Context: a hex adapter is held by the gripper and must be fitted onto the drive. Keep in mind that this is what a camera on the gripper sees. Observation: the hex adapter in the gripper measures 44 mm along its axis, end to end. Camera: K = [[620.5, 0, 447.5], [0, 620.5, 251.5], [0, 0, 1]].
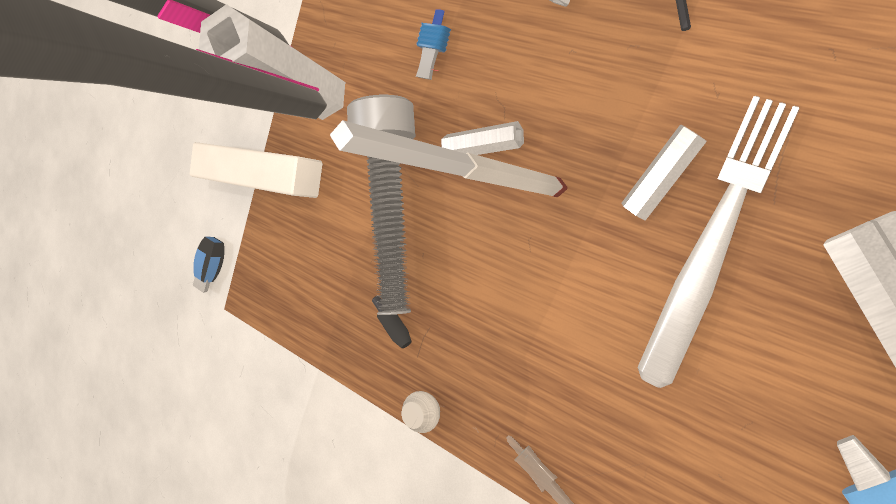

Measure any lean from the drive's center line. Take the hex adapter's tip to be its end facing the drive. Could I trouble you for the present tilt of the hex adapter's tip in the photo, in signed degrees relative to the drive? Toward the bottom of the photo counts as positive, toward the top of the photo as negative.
+7°
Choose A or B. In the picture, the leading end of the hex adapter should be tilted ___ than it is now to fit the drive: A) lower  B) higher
B
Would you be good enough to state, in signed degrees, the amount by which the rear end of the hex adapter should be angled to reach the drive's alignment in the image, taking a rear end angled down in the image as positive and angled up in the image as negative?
+7°
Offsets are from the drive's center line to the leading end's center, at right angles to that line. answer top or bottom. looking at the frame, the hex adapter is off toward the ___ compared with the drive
top
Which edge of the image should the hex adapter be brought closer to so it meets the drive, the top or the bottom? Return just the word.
bottom
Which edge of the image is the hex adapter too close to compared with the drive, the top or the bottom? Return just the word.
top
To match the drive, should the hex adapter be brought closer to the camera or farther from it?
Closer
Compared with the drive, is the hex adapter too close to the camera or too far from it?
Too far
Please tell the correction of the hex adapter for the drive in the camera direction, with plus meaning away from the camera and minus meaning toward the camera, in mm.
-6.0 mm
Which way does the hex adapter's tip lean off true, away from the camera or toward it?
Away
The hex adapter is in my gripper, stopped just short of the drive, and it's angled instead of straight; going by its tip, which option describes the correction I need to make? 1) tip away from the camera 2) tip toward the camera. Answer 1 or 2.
2
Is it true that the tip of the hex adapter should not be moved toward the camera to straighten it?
No
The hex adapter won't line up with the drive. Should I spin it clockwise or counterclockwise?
Spin it 11° counterclockwise.
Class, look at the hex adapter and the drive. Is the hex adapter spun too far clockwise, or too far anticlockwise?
clockwise
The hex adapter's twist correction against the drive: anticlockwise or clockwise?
The twist correction is anticlockwise.
